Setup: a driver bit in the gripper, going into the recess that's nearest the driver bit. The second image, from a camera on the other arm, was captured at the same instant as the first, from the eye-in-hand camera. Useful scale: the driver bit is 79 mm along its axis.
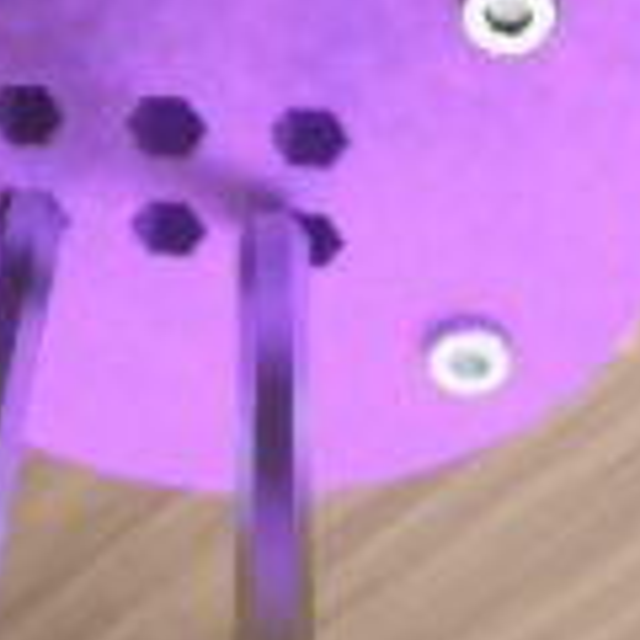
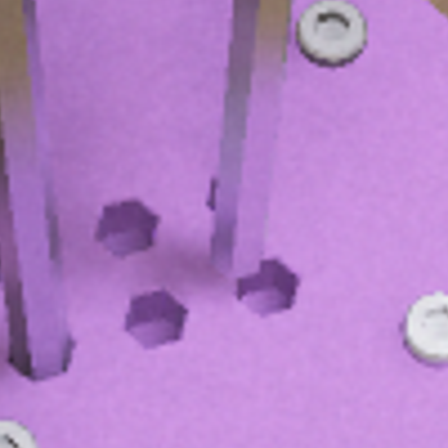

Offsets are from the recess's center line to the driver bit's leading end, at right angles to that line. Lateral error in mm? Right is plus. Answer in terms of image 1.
-2 mm

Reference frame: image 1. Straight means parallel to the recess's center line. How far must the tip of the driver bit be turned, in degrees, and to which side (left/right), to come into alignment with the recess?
4.7 degrees, right

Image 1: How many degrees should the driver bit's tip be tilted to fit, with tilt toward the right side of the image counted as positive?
4.7°

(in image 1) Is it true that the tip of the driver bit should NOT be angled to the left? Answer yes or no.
yes

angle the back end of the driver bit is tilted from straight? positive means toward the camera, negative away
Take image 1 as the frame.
+5.7°

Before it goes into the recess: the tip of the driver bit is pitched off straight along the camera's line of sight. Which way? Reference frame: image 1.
Away from the lens

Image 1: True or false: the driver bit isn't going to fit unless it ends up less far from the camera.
False

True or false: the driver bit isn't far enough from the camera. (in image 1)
True
